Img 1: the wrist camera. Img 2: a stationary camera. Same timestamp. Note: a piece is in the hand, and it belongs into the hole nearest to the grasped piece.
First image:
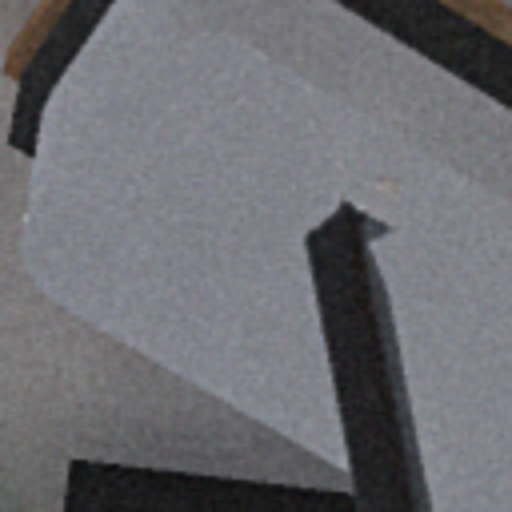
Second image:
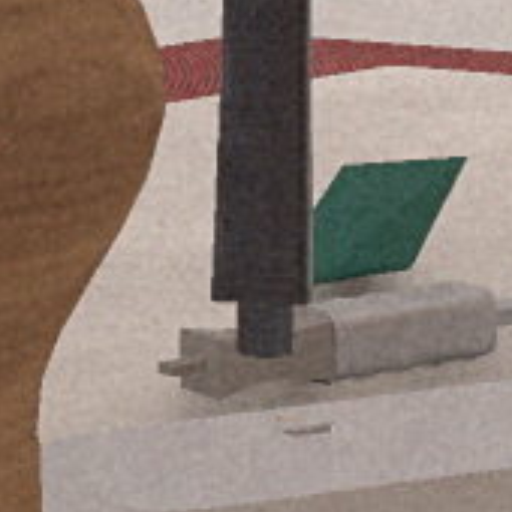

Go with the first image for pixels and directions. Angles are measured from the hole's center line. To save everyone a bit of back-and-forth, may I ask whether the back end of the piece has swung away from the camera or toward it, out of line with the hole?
Away
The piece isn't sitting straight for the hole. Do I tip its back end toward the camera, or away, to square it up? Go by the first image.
Toward
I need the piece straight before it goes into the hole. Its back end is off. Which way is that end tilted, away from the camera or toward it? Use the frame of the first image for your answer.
Away from the camera.
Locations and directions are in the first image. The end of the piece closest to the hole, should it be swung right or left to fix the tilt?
It should be swung right.
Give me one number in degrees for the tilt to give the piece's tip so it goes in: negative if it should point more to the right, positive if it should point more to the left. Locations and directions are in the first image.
-3°
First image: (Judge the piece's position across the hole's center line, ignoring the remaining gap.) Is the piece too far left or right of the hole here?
left
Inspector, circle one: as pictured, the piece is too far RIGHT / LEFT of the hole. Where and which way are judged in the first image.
Left
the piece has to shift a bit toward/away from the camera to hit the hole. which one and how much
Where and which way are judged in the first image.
away, 3.6 mm
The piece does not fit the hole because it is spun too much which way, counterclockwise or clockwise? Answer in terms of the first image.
clockwise
